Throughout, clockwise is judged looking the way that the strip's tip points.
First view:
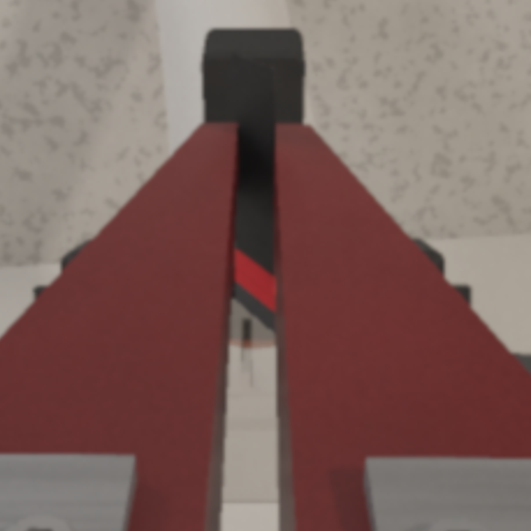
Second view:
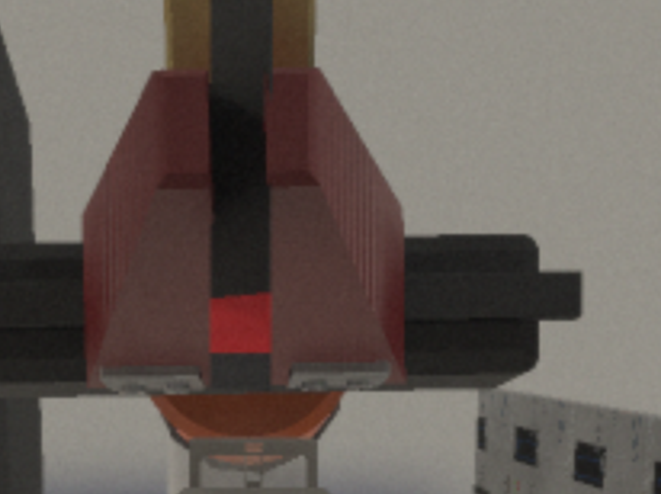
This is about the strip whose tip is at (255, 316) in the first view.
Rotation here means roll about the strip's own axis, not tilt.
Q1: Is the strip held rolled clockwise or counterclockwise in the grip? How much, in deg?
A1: Counterclockwise, 31 degrees
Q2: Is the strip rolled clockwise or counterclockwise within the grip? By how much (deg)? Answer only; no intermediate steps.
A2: Counterclockwise, 31 degrees
